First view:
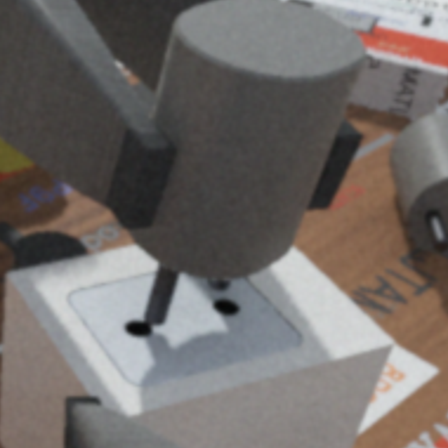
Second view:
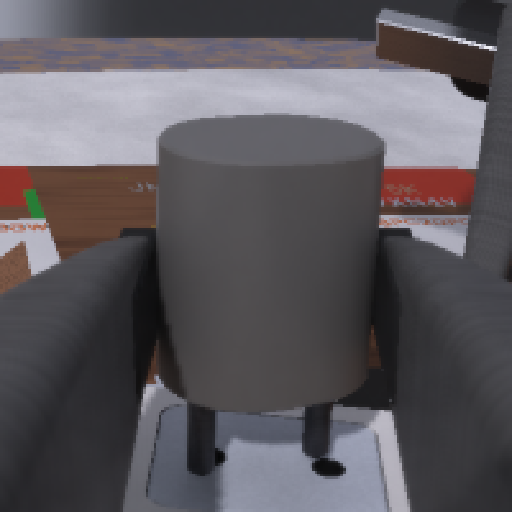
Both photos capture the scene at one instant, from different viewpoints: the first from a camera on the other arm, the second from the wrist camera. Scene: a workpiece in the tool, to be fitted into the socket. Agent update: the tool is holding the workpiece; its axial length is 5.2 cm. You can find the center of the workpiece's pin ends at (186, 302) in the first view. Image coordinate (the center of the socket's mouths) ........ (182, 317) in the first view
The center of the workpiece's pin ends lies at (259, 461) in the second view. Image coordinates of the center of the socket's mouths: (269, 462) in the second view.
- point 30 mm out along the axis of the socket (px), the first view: (212, 177)
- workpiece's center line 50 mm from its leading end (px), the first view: (268, 47)
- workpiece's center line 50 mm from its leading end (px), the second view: (271, 150)
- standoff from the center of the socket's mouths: 1.5 mm
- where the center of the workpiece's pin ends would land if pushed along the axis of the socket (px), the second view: (258, 468)
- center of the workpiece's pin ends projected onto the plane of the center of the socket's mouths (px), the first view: (185, 309)
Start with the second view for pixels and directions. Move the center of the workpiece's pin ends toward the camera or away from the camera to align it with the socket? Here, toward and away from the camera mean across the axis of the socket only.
away
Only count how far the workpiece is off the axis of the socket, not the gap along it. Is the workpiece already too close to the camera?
Yes
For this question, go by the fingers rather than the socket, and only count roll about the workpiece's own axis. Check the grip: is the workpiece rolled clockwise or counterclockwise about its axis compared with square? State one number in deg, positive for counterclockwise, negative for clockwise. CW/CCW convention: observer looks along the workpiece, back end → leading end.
+20
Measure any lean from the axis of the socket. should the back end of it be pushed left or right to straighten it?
right
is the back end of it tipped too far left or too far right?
left
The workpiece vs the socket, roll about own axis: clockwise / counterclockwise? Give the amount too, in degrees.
counterclockwise, 20°
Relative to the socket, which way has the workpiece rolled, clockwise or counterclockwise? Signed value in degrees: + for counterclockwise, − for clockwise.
+20
